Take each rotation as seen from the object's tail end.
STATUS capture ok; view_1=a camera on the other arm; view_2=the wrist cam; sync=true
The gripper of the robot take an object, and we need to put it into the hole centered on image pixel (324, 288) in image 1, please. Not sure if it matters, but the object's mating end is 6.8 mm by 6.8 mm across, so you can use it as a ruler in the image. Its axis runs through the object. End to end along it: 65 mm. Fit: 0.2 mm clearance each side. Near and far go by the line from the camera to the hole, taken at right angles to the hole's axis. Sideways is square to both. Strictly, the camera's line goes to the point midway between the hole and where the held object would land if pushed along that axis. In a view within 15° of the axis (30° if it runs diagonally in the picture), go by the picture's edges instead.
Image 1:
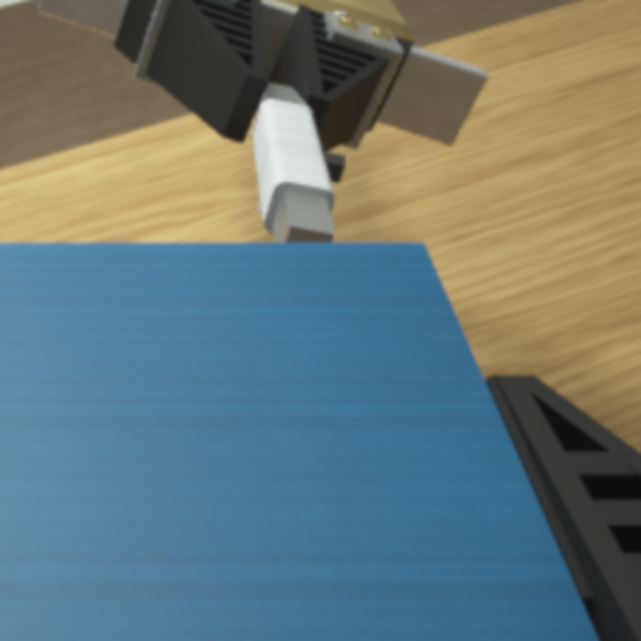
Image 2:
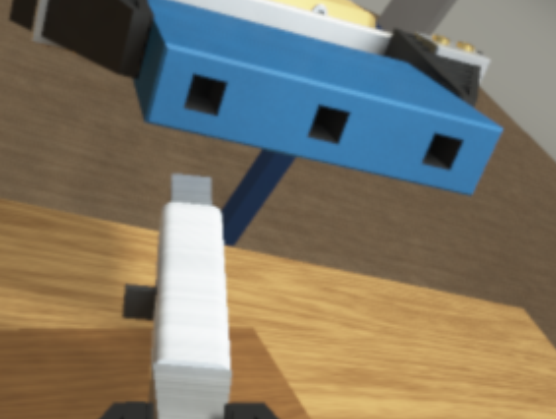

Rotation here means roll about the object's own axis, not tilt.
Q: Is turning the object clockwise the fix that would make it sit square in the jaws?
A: No
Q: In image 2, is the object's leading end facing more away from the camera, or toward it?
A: Away
